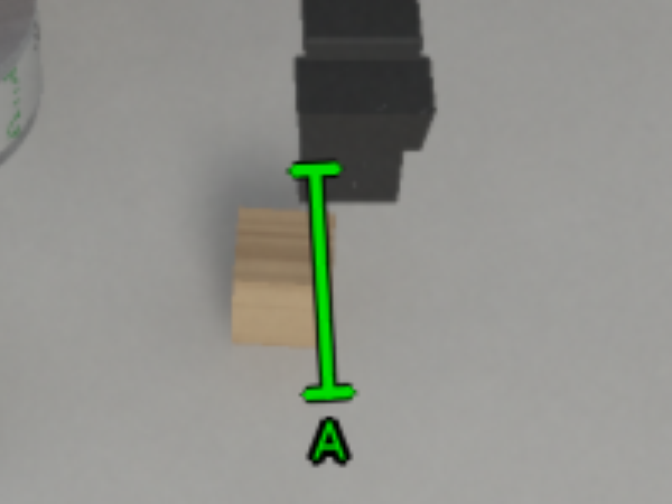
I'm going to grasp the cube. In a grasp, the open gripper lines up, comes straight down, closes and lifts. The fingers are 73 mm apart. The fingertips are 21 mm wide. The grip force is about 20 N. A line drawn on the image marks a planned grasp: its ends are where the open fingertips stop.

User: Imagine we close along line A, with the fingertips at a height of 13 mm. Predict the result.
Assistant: It's held firmly, and lifts cleanly.
